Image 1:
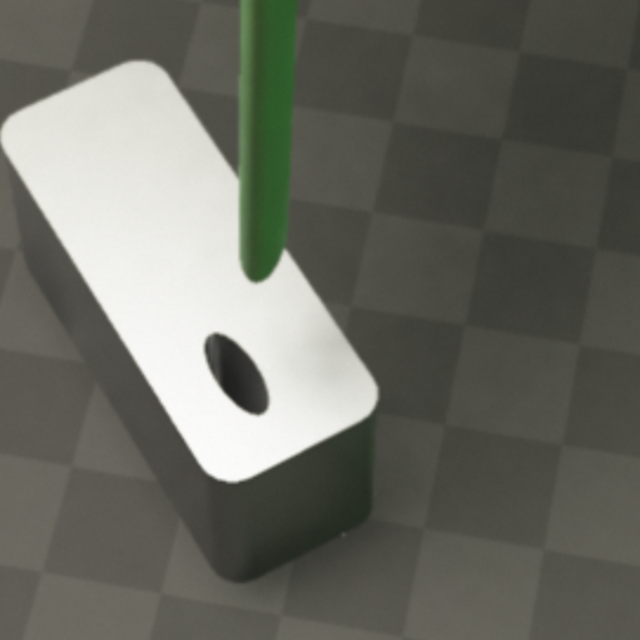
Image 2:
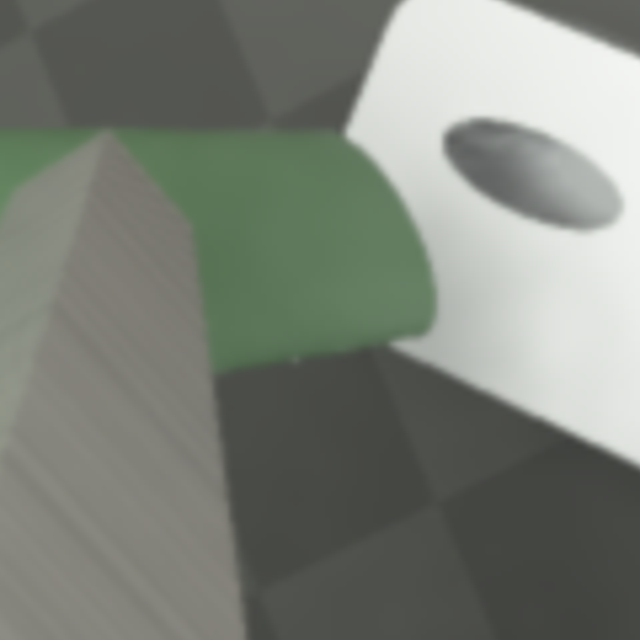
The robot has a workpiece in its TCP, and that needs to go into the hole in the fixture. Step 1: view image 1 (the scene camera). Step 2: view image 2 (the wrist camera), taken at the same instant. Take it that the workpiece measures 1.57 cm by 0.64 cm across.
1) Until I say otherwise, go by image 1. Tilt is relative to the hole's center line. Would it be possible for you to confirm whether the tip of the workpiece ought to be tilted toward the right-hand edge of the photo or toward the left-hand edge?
It ought to be tilted toward the right-hand edge.
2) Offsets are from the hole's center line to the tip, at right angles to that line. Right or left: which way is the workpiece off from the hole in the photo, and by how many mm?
Right, 4.7 mm
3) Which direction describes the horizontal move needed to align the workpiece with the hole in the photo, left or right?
Left
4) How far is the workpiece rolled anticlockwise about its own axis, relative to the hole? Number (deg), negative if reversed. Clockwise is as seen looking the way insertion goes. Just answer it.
-37
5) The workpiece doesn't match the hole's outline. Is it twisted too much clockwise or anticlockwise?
clockwise
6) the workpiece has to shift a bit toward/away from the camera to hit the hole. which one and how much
toward, 2.6 mm
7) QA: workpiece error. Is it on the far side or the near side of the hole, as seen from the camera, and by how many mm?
Far side, 2.6 mm
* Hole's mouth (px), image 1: [236, 373]
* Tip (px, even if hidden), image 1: [262, 240]
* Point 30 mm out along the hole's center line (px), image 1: [229, 259]
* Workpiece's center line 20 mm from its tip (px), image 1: [265, 149]
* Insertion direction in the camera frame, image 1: [0.00, 0.48, 0.88]
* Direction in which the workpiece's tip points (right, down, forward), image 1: [-0.04, 0.50, 0.86]
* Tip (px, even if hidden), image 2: [376, 233]
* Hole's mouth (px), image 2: [531, 173]
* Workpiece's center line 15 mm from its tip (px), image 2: [292, 239]
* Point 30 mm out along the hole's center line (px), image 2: [403, 158]
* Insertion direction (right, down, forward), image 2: [0.32, 0.19, 0.93]
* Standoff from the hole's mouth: 30.4 mm
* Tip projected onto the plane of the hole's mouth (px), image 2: [509, 239]
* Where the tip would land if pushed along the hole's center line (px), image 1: [267, 356]
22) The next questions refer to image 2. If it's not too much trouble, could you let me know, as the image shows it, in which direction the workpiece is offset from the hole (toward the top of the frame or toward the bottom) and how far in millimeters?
Toward the bottom of the frame, 5.2 mm
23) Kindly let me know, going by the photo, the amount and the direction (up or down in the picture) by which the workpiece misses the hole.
Down, 5.2 mm
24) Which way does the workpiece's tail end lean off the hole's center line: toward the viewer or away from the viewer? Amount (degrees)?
1 degree away
